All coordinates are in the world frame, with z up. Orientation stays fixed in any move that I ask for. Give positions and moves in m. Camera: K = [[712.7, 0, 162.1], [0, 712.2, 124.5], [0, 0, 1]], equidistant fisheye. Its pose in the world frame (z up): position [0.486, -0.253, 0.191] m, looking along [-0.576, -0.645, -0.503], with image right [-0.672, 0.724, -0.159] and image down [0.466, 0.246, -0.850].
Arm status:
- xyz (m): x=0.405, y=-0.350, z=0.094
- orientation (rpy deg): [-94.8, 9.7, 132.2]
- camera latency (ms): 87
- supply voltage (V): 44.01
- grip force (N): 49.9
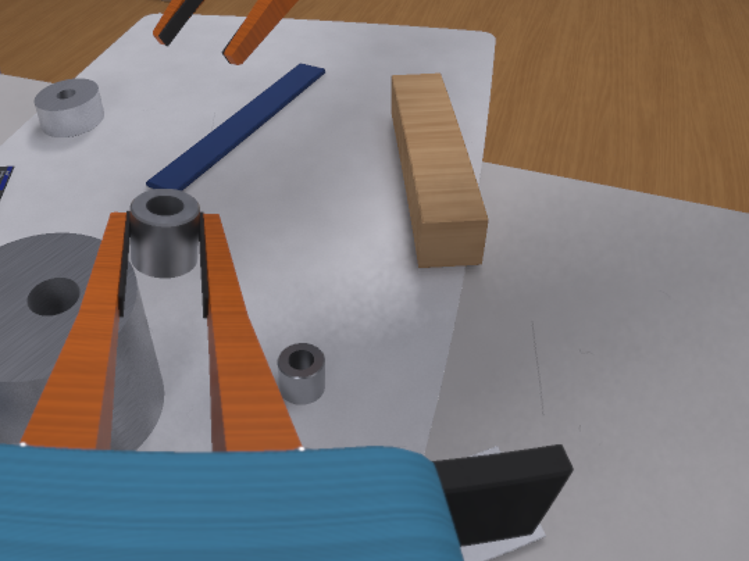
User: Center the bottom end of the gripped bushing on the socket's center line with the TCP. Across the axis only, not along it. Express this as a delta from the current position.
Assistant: x=0.006, y=-0.048, z=0.000
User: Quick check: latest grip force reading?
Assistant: 49.9 N
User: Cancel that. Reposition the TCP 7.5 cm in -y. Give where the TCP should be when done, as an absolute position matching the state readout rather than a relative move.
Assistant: x=0.405, y=-0.425, z=0.094
